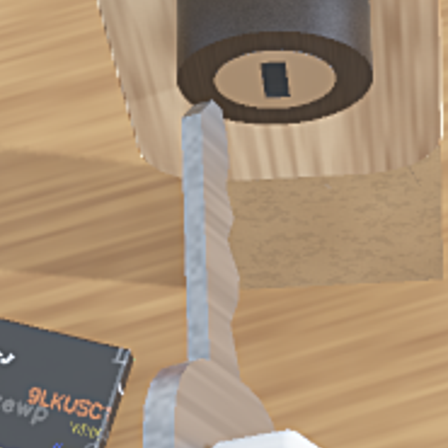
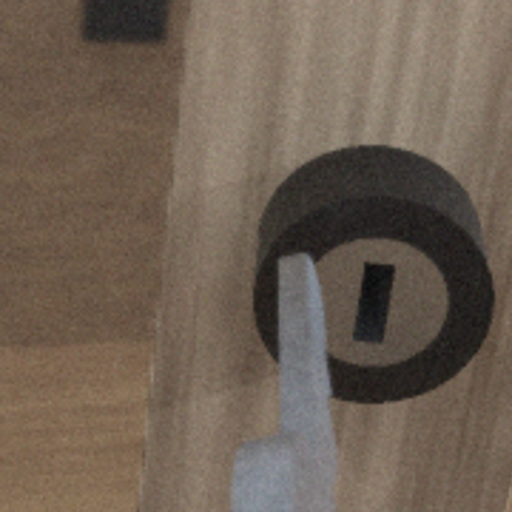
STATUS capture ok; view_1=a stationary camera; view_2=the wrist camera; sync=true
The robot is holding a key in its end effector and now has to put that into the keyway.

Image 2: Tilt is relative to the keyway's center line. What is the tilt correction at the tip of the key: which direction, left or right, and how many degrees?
Right, 2°
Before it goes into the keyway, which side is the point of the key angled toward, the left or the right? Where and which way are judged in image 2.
It's angled toward the left.
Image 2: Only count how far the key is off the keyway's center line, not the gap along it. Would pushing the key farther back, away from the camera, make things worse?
No
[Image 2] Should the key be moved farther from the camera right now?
Yes
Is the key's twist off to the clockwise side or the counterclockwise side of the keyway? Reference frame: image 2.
counterclockwise
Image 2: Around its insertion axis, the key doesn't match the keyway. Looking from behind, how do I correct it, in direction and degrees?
Clockwise by 21°
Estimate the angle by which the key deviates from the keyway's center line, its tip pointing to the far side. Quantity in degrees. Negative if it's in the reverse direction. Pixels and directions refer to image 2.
0
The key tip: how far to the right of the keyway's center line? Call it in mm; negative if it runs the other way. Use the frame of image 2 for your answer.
-6.5
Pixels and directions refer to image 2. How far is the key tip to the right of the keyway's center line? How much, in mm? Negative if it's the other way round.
-6.5
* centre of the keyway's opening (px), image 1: (275, 79)
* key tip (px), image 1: (206, 107)
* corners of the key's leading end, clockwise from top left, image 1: (192, 105), (211, 100), (221, 109), (202, 114)
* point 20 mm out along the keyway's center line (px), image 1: (278, 234)
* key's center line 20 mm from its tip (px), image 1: (212, 267)
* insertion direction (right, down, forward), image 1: [-0.03, -0.84, 0.54]
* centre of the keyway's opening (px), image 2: (373, 303)
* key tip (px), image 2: (303, 277)
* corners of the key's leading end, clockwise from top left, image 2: (286, 268), (313, 262), (319, 286), (293, 292)
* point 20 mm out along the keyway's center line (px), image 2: (384, 438)
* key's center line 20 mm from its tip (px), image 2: (309, 417)
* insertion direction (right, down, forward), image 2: [0.00, -0.35, 0.94]
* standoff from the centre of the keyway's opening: 6.4 mm
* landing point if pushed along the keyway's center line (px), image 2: (303, 241)
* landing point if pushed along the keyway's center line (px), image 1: (206, 59)
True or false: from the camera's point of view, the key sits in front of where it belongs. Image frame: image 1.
True
